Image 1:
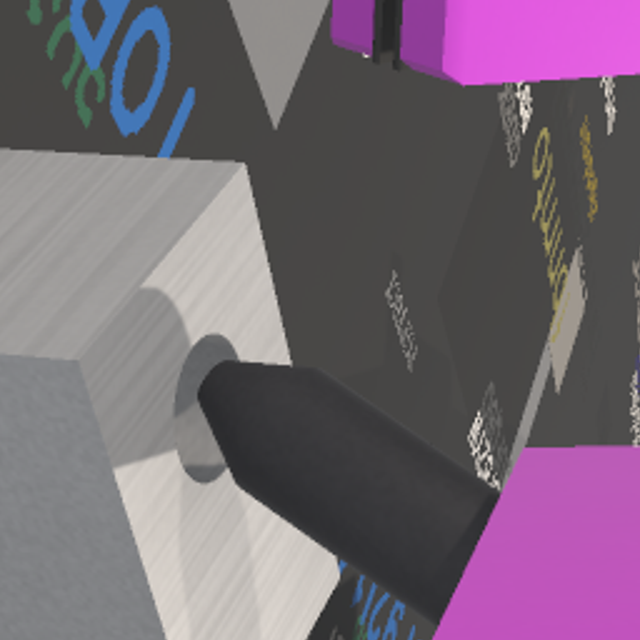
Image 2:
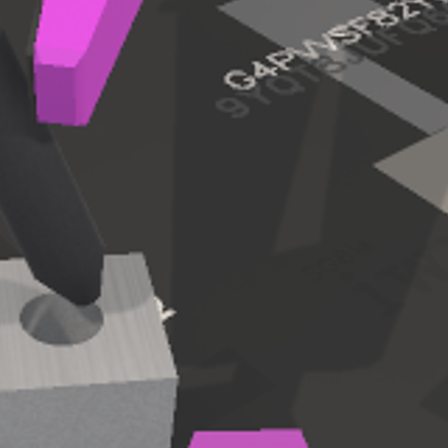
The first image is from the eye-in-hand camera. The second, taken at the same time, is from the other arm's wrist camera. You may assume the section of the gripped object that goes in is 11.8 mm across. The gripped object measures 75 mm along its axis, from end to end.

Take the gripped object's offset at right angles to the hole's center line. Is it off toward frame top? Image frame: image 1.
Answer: Yes
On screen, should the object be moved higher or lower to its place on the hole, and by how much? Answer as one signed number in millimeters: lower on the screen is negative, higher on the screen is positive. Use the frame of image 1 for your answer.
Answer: -2.3 mm
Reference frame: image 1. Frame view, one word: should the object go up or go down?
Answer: down
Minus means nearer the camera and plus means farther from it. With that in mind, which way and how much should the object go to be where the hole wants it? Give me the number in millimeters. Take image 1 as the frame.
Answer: +3.8 mm
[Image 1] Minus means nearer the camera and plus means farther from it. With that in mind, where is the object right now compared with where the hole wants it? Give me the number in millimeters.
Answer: -3.8 mm
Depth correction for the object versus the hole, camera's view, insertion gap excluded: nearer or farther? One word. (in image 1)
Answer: farther
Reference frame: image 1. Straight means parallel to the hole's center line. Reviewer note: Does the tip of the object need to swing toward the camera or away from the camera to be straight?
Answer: The tip needs to swing 2° away from the camera.
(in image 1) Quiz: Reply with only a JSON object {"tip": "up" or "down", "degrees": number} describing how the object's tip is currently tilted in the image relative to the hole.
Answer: {"tip": "up", "degrees": 28}
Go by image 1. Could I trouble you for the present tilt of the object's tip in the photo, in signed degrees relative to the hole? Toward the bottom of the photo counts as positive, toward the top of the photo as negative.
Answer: -28°
